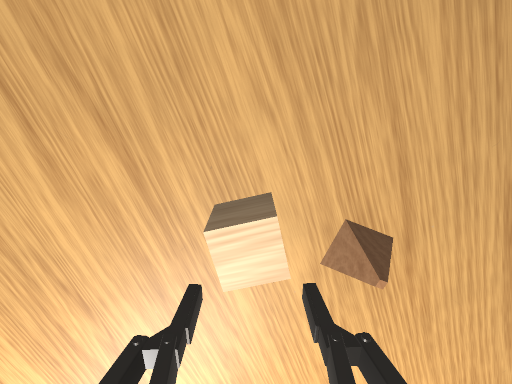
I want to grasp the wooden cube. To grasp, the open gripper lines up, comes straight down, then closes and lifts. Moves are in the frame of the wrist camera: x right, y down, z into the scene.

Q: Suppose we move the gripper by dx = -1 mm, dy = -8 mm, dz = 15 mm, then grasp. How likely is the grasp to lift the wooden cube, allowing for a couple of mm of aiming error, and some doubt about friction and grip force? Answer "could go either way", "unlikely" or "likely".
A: could go either way
